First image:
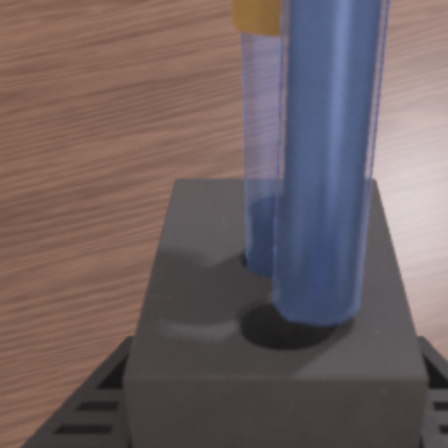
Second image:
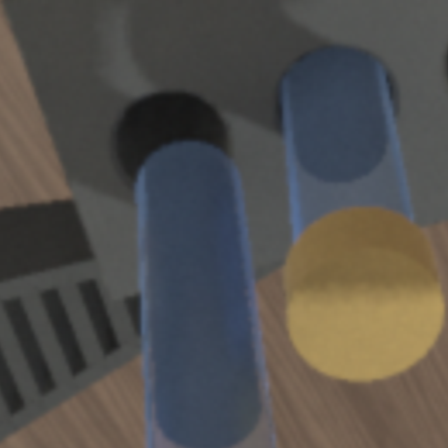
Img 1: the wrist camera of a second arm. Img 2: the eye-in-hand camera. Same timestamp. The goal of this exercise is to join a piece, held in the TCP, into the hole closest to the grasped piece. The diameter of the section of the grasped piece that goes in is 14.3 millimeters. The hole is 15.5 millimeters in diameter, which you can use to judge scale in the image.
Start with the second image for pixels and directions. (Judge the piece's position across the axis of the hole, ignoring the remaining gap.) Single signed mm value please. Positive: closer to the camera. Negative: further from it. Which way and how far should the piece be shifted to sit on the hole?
4.5

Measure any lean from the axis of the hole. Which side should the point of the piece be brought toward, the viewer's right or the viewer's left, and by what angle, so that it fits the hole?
The viewer's right, 3°

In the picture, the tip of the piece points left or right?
left

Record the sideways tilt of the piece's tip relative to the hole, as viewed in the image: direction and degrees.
Left, 3°

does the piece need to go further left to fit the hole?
yes

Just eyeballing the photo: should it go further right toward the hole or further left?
It should go further left.
